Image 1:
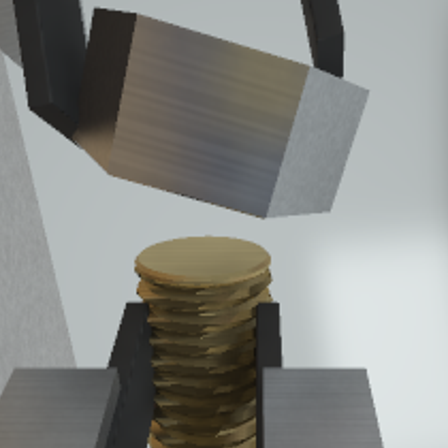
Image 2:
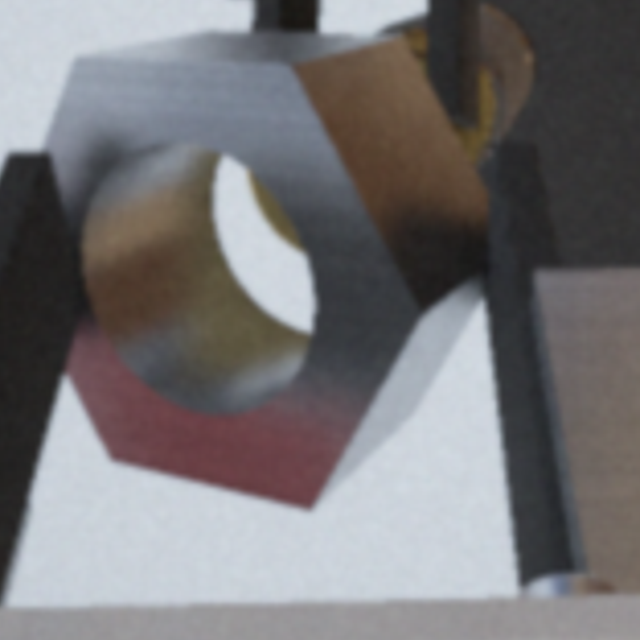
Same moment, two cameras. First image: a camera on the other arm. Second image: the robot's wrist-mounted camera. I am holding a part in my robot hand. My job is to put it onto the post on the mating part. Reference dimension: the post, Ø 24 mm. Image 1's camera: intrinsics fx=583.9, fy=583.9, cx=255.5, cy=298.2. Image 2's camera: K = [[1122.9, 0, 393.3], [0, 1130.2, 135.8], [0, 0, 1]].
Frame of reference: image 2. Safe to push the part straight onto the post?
No. Swing the part's rear end 16 deg right and 3 deg toward the top of the picture, pivoting on its leading end. Shift the part 3.0 mm toward the top of the picture. Then slide it straight on.
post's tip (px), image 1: [203, 254]
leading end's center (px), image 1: [202, 177]
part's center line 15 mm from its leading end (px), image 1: [225, 85]
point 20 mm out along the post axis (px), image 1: [199, 132]
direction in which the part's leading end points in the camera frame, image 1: [-0.27, 0.90, 0.33]
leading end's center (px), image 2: [312, 220]
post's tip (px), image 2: [340, 168]
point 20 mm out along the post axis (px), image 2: [290, 208]
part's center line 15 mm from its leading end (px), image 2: [227, 263]
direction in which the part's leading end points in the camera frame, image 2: [0.45, -0.19, 0.87]
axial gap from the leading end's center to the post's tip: 12.4 mm
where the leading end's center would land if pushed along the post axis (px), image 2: [341, 194]
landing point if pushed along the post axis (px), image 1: [205, 248]
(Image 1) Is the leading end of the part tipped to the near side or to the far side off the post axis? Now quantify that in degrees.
1 deg to the near side
